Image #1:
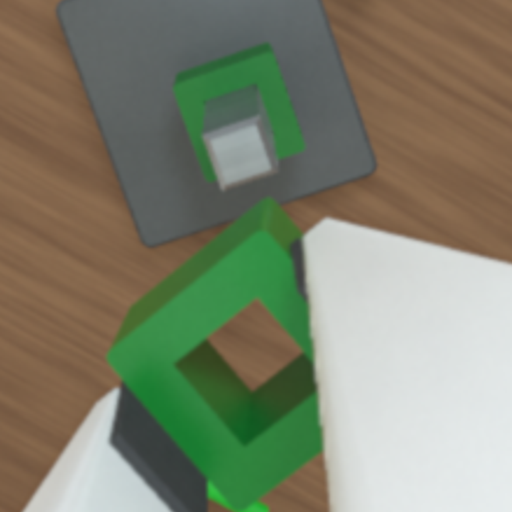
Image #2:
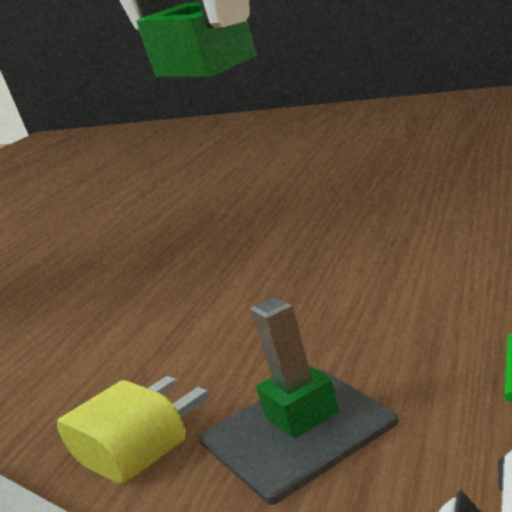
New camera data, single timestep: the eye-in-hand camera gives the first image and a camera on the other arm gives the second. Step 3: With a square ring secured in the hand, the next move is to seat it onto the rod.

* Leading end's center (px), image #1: x=258, y=324
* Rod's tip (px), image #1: x=240, y=154
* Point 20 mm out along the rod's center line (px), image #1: x=242, y=179
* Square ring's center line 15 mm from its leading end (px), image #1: x=251, y=367
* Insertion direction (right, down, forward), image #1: [0.04, -0.16, 0.99]
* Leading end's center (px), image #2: x=207, y=66
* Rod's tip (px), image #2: x=270, y=304
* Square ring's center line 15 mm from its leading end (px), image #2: x=191, y=16
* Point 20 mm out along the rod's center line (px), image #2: x=257, y=257
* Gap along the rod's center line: 88 mm
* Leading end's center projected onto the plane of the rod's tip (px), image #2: x=274, y=302
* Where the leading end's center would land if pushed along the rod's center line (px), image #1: x=247, y=163

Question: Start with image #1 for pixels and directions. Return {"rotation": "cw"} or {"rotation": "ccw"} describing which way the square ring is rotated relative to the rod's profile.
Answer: {"rotation": "ccw"}

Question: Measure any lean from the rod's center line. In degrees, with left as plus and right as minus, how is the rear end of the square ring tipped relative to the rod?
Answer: +4°

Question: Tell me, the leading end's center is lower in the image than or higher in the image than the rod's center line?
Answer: Lower

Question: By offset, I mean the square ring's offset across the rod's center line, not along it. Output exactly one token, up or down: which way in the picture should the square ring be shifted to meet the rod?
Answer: up

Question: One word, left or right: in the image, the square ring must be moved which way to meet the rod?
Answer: left

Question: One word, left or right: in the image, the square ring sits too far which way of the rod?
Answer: right

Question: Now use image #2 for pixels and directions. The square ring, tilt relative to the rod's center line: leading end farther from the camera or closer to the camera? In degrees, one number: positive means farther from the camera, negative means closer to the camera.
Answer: 4

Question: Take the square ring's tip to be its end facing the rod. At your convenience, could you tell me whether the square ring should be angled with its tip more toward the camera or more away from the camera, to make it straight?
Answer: Toward

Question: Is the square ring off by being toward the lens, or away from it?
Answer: Away from the lens, 1 mm.
